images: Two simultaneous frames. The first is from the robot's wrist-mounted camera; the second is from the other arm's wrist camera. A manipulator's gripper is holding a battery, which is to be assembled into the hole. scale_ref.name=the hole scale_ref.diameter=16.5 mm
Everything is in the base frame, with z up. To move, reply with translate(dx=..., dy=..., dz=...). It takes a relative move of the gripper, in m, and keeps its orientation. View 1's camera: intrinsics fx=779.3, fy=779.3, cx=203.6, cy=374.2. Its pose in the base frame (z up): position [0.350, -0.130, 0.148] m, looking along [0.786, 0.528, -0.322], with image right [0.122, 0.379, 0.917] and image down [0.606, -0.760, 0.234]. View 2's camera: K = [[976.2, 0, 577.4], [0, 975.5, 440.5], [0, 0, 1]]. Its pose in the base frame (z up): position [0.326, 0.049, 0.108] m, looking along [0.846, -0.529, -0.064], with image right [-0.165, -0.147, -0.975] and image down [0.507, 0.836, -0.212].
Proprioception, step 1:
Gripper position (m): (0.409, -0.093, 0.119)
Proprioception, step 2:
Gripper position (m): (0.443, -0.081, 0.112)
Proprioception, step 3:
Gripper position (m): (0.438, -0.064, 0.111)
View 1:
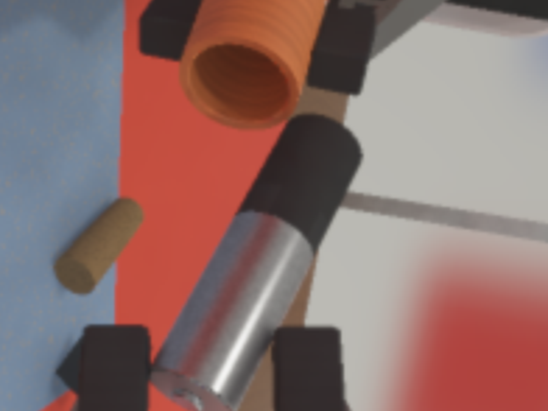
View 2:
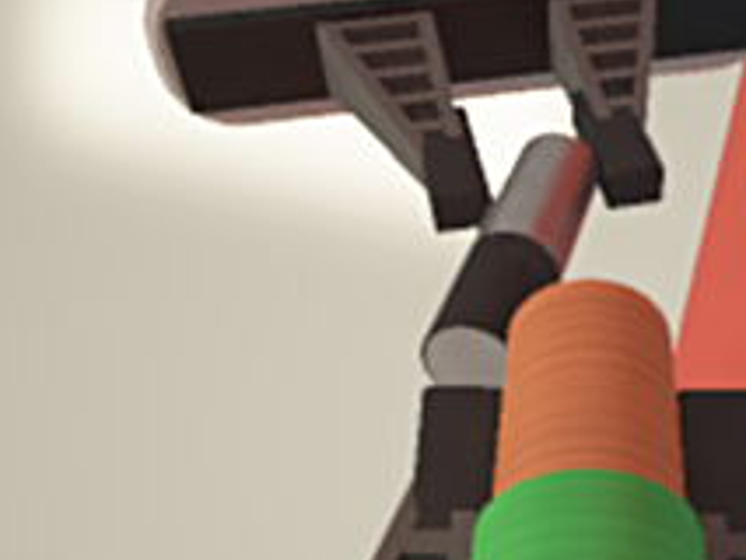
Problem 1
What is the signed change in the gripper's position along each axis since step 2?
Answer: (-0.005, 0.017, -0.001)
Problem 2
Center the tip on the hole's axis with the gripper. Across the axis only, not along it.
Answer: translate(dx=-0.009, dy=-0.003, dz=-0.014)
